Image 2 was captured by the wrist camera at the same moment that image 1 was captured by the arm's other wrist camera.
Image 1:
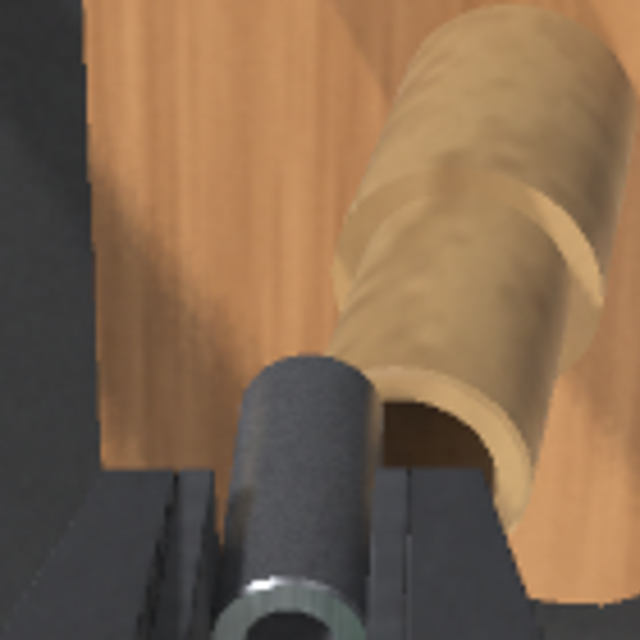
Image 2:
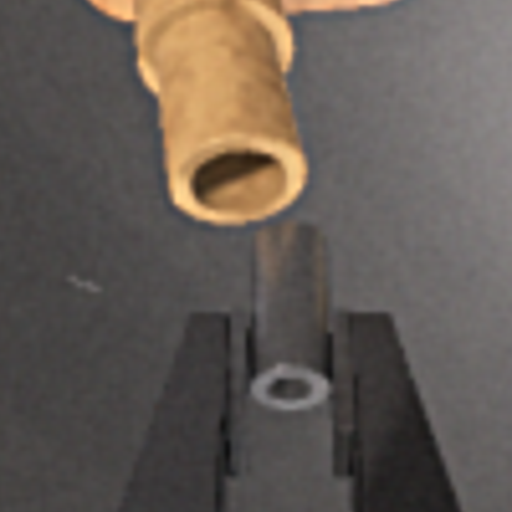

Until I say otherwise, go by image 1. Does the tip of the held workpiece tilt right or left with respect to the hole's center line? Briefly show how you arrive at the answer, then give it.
Tip at [312, 413]
10 mm back along its center line: [301, 527]
If it were straight, that would be at [270, 524]
The difference has a component of 30.5 px right
At about 18.94 px/mm, that's 30.5 / 18.94 = 1.6 mm
Its tail end leans asin(1.6 / 10) = 9° that way, so its tip points left
So: Left
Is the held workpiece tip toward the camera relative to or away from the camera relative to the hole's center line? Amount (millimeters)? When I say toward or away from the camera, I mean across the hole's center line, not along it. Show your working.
Image 1: tip at [312, 413], hole at [410, 472]
Image 2: tip at [290, 244], hole at [238, 182]
Let g be the gap along the axis, d the offset away from image 1's camera, and s the offset to the right in image 1
s ≈ -6.5 mm
In image 1 it looks -1.5 mm out along the axis: 0.62 g + 0.78 d + 0.03 s = -1.5
In image 2 it looks 7.8 mm out along the axis: 0.75 g - 0.61 d - 0.24 s = 7.8
Solving: g = 4.2 mm, d = -5.0 mm
So: Toward, 5.0 mm
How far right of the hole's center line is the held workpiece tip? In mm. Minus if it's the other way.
-6.5
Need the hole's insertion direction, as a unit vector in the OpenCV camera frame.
[0.16, -0.44, 0.88]
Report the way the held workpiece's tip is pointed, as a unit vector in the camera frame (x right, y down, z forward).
[0.00, -0.46, 0.89]
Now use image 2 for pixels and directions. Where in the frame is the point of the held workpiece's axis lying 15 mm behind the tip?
[290, 357]
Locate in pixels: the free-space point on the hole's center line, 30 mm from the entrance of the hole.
[283, 421]
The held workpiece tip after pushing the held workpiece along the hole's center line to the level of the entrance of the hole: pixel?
[284, 216]
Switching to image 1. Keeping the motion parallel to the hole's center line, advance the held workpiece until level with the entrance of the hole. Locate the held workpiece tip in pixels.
[327, 371]
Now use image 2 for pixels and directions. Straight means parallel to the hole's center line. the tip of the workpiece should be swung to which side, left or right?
left
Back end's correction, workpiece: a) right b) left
a
